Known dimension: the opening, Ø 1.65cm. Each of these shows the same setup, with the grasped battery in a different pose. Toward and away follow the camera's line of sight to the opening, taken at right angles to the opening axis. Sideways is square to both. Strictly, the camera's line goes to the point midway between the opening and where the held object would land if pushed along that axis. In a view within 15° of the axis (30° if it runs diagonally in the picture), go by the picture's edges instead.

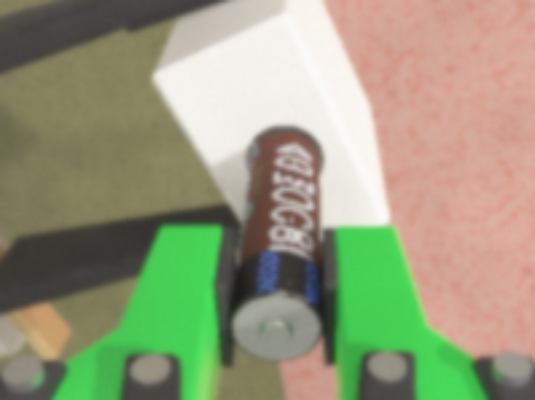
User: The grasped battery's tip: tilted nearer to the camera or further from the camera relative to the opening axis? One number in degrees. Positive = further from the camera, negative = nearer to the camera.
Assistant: -0.3
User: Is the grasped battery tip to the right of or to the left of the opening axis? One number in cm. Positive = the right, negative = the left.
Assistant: 0.01
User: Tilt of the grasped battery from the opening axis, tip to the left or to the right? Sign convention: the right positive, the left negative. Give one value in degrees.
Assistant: 0.3
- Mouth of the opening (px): (285, 160)

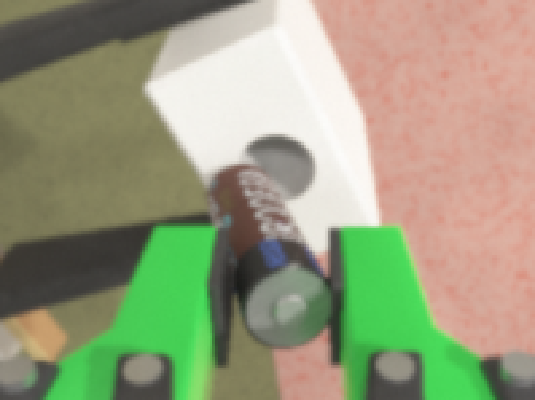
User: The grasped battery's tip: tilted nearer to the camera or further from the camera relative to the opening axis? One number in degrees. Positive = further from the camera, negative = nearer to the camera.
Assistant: 13.2
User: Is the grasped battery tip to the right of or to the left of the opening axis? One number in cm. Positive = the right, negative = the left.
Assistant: -0.70
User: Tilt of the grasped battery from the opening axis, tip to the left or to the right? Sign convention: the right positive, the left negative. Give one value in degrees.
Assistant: -11.3
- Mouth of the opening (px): (276, 169)

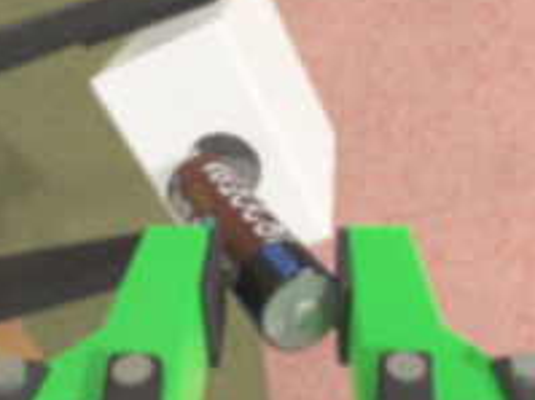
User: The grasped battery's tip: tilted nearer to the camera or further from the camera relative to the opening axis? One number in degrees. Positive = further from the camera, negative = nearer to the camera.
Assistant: 13.0
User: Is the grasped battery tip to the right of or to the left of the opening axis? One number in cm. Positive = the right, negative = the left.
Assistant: -0.31
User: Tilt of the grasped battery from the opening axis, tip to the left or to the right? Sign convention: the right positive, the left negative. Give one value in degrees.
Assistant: -25.0
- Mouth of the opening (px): (223, 169)

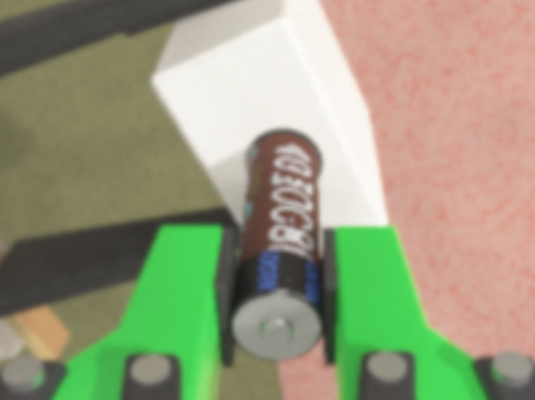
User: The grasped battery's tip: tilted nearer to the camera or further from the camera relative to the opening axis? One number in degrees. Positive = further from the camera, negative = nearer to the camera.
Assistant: 0.0
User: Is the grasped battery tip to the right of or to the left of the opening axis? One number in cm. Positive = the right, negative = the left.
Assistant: 0.00
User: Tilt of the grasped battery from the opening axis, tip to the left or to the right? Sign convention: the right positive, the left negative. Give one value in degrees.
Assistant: 0.0
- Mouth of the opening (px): (283, 163)

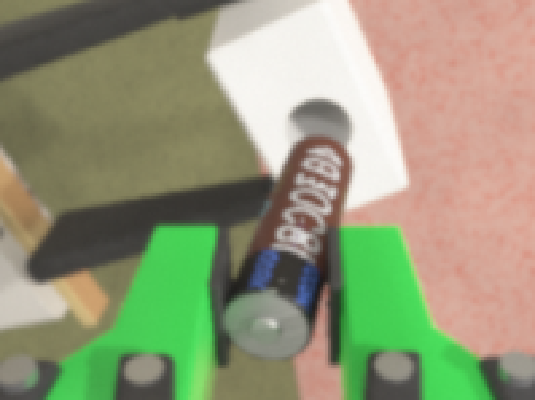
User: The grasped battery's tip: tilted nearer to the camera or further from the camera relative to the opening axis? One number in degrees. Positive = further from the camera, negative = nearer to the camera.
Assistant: 0.7
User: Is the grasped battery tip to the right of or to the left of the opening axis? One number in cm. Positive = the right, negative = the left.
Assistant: 0.00
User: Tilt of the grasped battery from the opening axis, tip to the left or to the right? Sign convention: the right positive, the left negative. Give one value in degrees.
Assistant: 10.5
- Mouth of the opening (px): (318, 130)
